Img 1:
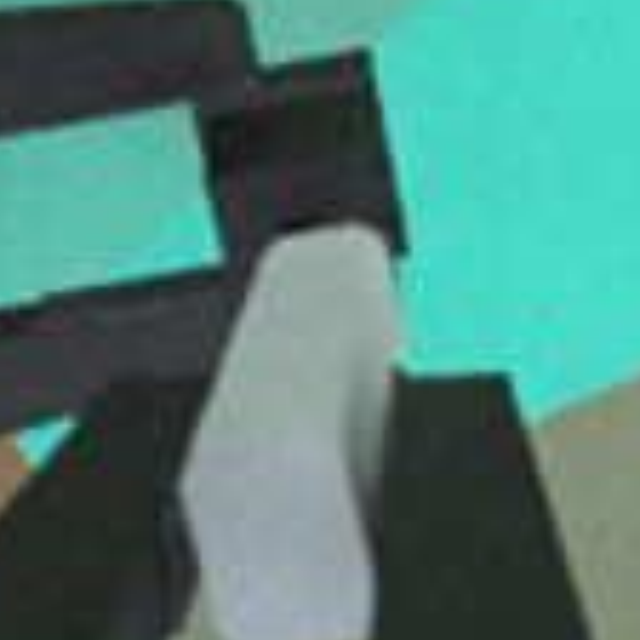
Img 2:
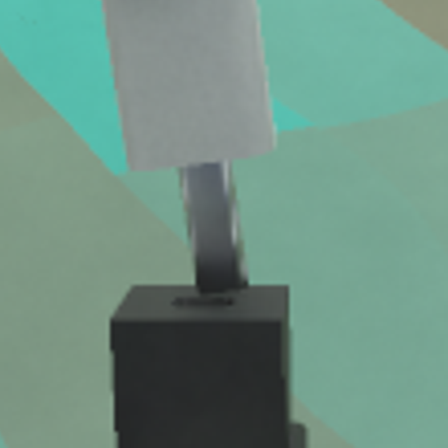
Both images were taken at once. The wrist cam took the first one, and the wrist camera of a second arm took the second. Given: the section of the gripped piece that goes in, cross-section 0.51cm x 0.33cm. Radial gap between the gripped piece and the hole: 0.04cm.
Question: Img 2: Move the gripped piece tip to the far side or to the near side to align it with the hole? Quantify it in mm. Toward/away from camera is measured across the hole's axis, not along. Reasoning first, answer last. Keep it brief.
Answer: Img 2: tip at (223, 287), hole at (203, 301)
Img 1: tip at (349, 261), hole at (303, 250)
Let g be the gap along the axis, d the offset away from img 2's camera, and s the offset to the right in img 2
s ≈ 2.0 mm
In img 2 it looks 1.3 mm out along the axis: 0.97 g + 0.23 d = 1.3
In img 1 it looks 3.9 mm across the axis (right is positive): 0.96 d + 0.28 s = 3.9
Solving: g = 0.5 mm, d = 3.5 mm
Answer: near side, 3.5 mm
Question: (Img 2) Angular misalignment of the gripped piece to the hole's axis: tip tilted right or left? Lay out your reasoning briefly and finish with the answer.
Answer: Tip at (223, 287)
20 mm back along its center line: (192, 87)
If it were straight, that would be at (219, 83)
The difference has a component of 26.8 px left
At about 10.49 px/mm, that's 26.8 / 10.49 = 2.6 mm
Its rear end leans asin(2.6 / 20) = 7° that way, so its tip points right
Answer: right
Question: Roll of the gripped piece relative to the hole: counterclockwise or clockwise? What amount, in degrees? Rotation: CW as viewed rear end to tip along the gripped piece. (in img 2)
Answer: counterclockwise, 1 deg
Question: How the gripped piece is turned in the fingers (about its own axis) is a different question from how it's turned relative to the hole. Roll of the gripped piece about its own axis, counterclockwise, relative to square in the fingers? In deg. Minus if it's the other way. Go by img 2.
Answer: 10
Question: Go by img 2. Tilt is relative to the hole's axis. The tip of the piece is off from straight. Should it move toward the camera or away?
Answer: toward
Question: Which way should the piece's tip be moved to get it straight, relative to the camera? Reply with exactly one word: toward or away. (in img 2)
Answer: toward
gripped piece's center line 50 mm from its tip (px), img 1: (289, 509)
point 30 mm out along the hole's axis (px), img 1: (307, 416)
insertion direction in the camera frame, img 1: [-0.13, -0.28, 0.95]
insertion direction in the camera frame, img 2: [0.00, 0.98, 0.19]
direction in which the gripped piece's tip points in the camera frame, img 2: [0.12, 0.95, 0.28]
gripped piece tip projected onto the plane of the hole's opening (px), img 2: (223, 292)
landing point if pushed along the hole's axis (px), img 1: (349, 259)
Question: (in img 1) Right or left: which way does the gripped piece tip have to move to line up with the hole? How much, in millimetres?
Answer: left, 3.9 mm
